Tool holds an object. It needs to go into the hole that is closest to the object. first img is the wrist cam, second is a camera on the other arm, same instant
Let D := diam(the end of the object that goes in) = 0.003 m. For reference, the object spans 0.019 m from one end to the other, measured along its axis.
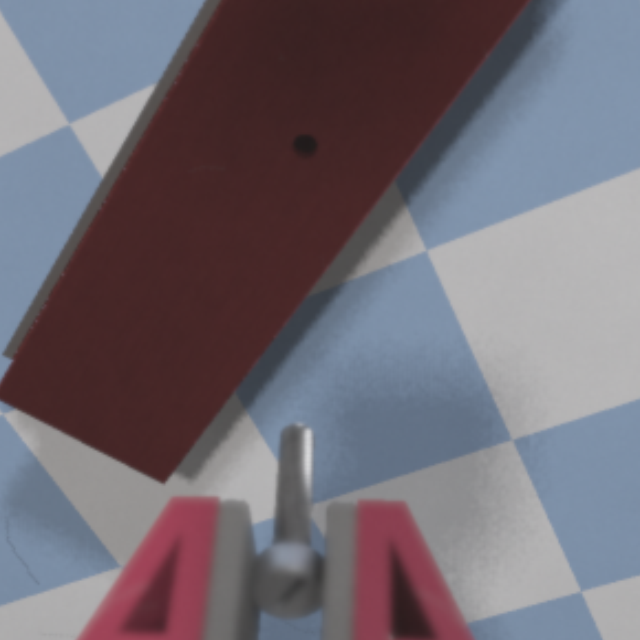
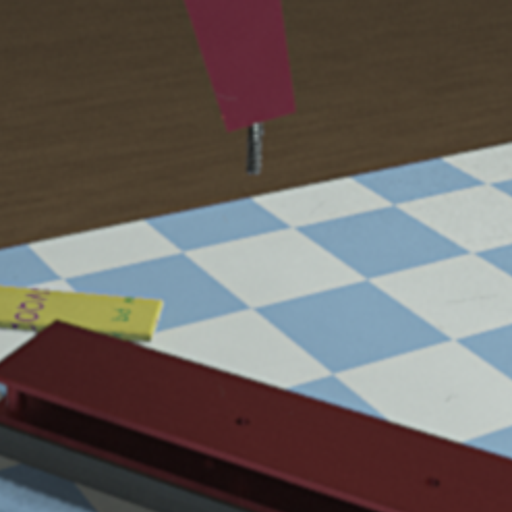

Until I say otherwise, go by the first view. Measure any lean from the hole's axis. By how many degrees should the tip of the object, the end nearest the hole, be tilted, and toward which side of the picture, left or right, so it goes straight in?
2° to the right
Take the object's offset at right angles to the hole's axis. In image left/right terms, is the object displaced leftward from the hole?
No
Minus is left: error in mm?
3.4 mm
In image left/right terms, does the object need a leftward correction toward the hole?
Yes
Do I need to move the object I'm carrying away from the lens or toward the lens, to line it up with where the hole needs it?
I need to move it toward the lens.
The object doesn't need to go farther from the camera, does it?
No, it doesn't.
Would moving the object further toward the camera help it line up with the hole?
Yes
